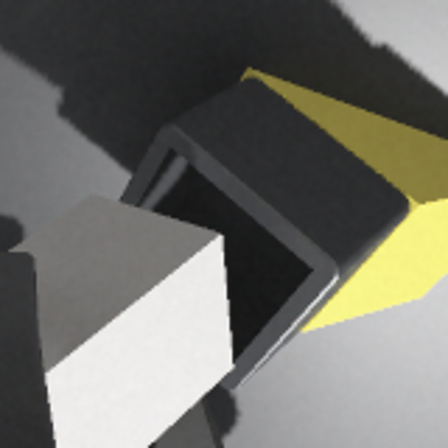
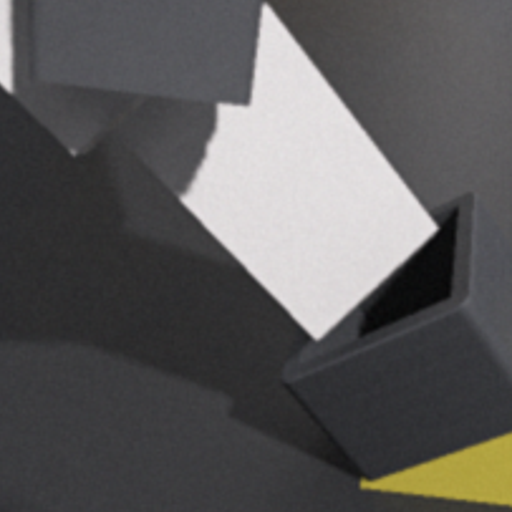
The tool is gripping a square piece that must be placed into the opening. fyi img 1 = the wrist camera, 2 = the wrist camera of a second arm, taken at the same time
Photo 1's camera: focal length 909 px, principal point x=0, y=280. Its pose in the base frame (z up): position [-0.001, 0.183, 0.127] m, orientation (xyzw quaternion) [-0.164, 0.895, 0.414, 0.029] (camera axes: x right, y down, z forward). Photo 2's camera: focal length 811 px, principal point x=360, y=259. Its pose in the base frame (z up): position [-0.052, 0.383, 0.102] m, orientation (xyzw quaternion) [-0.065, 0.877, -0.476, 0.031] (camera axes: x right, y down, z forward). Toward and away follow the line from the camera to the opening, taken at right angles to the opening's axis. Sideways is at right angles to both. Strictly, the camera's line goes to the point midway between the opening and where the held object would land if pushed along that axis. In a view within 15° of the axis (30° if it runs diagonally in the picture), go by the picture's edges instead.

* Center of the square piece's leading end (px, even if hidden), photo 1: x=165, y=276
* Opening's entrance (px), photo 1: x=198, y=264
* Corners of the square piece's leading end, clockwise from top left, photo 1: x=101, y=197, x=220, y=234, x=231, y=357, x=120, y=311
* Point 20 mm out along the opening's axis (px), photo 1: x=119, y=324
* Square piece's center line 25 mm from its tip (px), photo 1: x=50, y=368
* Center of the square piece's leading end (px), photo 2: x=351, y=260
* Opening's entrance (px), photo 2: x=382, y=281
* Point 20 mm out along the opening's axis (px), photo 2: x=309, y=182
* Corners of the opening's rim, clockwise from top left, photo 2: x=328, y=268, x=459, y=203, x=451, y=297, x=297, y=365
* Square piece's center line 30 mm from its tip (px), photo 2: x=226, y=117
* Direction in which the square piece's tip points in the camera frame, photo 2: [0.57, 0.66, 0.50]
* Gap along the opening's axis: 5.9 mm
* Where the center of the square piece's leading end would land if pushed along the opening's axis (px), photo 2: x=371, y=288
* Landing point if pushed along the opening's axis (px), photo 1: x=187, y=260
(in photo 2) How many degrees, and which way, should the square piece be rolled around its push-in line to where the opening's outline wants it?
32° clockwise.
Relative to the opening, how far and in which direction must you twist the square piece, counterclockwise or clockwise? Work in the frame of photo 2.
Twist it 32° clockwise.
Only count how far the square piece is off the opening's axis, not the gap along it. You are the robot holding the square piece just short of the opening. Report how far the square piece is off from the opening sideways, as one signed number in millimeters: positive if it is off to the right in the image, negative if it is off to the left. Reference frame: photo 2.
-2.0 mm
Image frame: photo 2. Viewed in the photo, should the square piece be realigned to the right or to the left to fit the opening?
Right
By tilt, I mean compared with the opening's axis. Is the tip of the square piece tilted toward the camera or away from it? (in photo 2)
away
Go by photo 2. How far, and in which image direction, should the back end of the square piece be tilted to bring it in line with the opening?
4° to the right
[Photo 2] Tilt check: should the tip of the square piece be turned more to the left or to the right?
left
